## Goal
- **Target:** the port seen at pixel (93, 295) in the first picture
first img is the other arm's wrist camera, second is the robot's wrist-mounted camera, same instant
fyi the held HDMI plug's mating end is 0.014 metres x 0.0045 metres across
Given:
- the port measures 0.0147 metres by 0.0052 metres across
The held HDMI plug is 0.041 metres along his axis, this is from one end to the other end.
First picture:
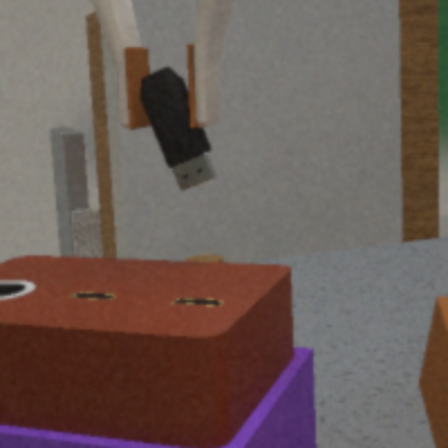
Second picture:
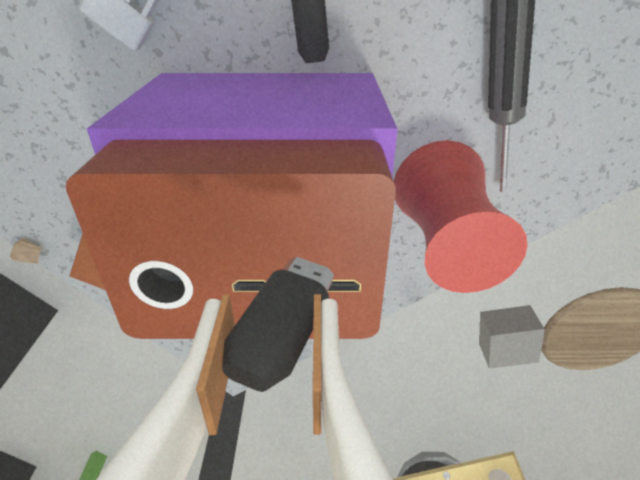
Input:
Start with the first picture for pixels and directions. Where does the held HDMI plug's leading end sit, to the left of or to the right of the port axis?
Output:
Right

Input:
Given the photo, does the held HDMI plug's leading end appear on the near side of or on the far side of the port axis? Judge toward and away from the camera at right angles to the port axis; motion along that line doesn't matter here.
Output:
Far side

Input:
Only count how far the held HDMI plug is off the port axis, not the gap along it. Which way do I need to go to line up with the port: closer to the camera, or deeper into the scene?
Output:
Closer to the camera.

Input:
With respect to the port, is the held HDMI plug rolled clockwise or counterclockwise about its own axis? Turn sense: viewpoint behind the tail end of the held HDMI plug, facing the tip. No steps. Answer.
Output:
Clockwise

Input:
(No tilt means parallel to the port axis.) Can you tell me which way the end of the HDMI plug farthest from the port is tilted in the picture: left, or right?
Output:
Left

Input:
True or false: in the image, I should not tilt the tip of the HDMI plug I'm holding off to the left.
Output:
False

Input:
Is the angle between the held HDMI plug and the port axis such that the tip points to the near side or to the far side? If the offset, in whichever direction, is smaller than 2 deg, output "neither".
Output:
Near side

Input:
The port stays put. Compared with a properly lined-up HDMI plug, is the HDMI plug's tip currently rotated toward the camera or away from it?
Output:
The tip is rotated 8° toward the camera.
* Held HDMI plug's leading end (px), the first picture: (200, 183)
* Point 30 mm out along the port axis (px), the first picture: (86, 203)
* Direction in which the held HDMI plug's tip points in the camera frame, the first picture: [0.38, 0.93, 0.04]
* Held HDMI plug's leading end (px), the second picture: (311, 267)
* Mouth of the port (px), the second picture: (251, 285)
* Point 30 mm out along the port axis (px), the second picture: (239, 343)
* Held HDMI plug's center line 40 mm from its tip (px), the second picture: (246, 375)
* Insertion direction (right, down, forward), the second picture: [0.00, -0.57, 0.82]
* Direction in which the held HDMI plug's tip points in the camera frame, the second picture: [0.34, -0.55, 0.76]
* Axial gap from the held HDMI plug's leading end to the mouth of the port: 31.3 mm
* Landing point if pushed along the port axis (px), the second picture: (313, 212)
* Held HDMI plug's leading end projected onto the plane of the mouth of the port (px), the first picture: (204, 272)
